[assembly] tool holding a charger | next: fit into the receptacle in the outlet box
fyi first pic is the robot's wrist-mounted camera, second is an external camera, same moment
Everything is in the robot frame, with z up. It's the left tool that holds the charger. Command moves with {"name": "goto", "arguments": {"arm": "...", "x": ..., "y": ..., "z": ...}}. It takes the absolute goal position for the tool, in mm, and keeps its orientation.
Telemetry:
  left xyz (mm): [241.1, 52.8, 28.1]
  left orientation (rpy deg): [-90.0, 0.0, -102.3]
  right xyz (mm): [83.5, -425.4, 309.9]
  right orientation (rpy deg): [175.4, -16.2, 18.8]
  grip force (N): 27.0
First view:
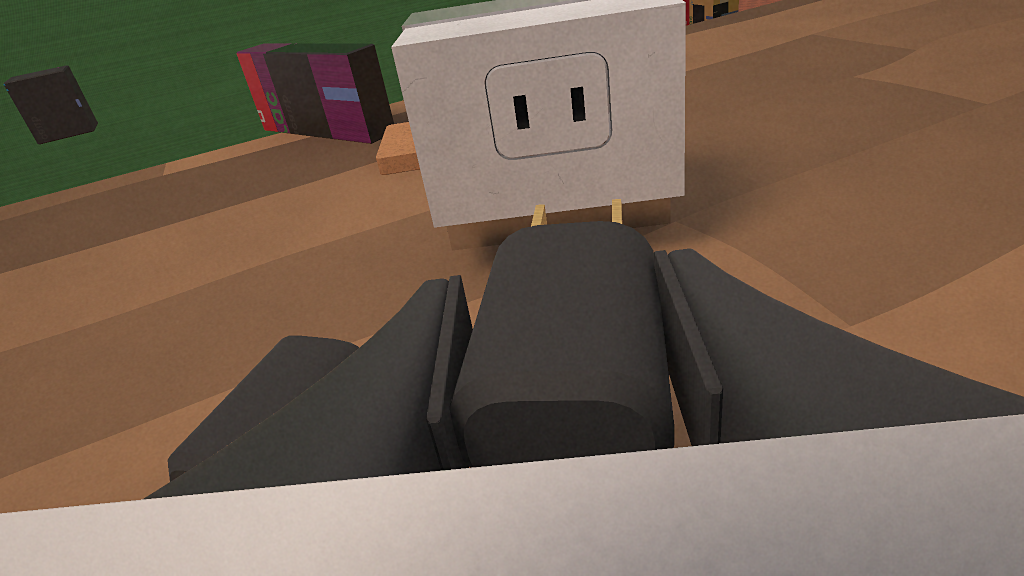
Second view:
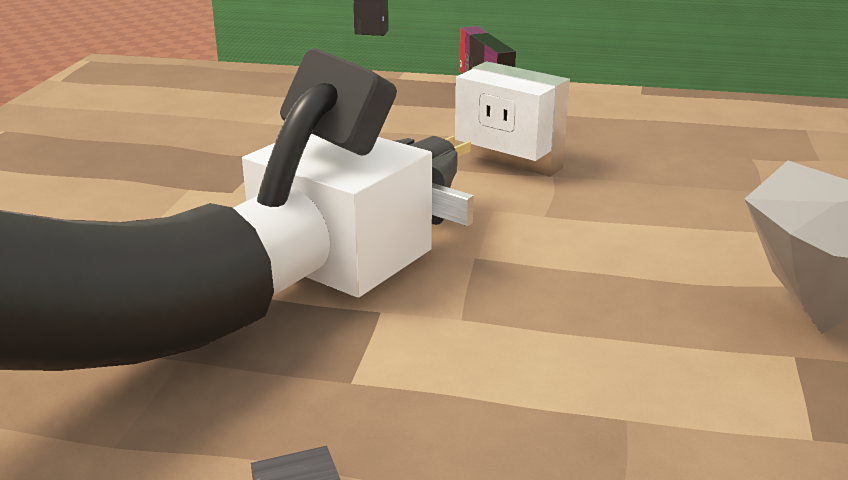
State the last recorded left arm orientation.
[-90.0, 0.0, -102.3]
